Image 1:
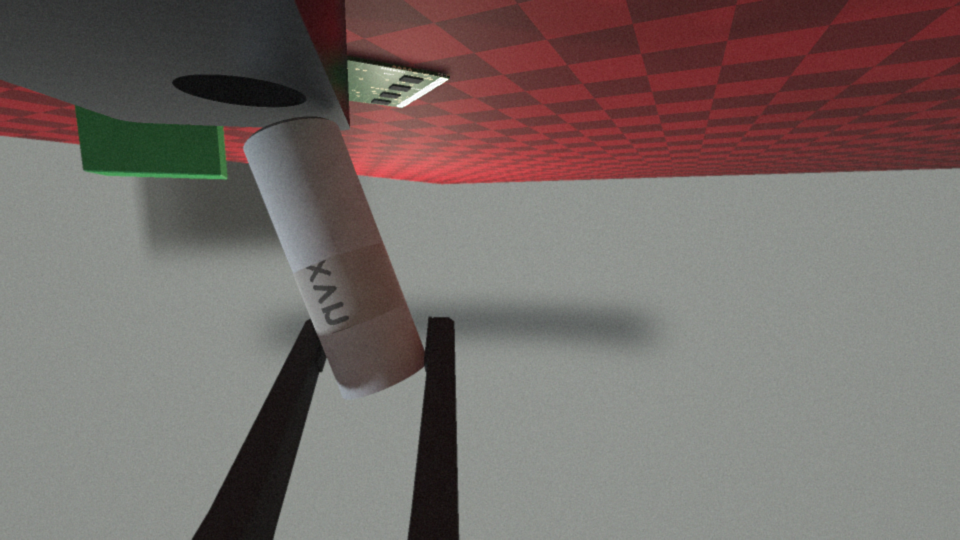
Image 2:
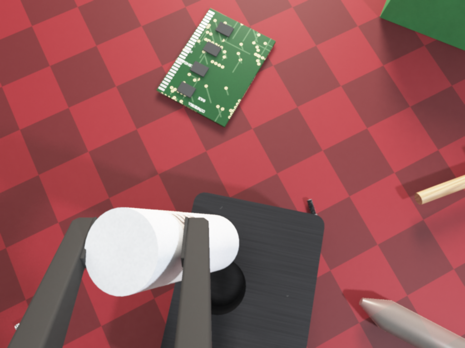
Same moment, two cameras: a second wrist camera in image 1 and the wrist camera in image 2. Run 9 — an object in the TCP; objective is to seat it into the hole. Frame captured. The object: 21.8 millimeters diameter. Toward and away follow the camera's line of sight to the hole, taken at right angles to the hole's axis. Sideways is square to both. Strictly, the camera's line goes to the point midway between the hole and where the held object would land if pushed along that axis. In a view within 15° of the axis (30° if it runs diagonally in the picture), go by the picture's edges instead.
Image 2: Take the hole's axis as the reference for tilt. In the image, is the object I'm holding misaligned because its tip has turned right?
Yes
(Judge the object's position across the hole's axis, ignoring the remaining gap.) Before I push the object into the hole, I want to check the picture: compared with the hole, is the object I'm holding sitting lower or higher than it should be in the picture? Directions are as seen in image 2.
higher
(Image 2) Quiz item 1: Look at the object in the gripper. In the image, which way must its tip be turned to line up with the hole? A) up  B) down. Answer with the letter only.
B
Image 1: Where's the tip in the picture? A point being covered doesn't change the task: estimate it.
(291, 135)
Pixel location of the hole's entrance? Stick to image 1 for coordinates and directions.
(243, 93)
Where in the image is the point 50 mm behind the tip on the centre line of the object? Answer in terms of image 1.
(369, 332)
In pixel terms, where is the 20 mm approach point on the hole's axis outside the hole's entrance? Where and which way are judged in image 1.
(251, 197)
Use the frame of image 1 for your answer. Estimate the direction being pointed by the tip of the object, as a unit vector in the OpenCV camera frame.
[-0.35, -0.94, -0.06]
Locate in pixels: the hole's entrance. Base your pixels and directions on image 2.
(218, 285)
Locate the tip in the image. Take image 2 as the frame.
(213, 242)
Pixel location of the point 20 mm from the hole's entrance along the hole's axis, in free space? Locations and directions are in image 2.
(216, 289)
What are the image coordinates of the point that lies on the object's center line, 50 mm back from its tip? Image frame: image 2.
(145, 248)
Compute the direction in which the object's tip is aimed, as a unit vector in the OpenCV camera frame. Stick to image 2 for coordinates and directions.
[0.33, 0.13, 0.93]
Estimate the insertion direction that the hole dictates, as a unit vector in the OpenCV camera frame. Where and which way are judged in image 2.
[-0.01, 0.22, 0.98]
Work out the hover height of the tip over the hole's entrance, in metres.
0.0050 m
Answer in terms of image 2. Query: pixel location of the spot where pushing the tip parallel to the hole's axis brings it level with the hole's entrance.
(214, 243)
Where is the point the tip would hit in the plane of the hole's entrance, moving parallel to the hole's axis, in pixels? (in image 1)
(290, 113)
